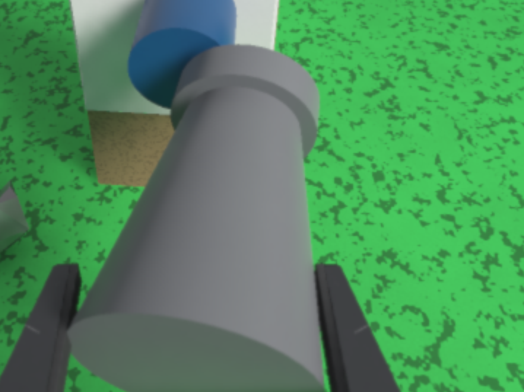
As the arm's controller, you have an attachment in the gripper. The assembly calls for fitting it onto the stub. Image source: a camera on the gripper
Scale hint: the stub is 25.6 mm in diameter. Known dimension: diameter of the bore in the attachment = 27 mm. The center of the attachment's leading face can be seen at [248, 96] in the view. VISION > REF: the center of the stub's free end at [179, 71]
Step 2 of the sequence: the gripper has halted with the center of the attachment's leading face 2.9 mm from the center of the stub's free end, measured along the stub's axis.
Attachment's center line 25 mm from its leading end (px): [230, 181]
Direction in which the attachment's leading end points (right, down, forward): [0.21, -0.70, 0.69]

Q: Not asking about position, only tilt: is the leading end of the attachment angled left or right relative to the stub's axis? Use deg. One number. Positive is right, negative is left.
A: +7

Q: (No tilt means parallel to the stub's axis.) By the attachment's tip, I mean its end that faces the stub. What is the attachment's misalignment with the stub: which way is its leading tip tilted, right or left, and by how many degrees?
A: Right, 7 degrees
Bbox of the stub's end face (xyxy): [127, 27, 232, 111]

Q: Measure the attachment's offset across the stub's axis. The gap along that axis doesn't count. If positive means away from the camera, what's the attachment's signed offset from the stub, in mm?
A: +3 mm

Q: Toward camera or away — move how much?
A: 3 mm toward the camera.

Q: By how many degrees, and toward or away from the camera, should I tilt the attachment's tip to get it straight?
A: 7 degrees, away from the camera.
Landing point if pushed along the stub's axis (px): [248, 88]
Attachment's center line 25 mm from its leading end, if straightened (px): [245, 174]
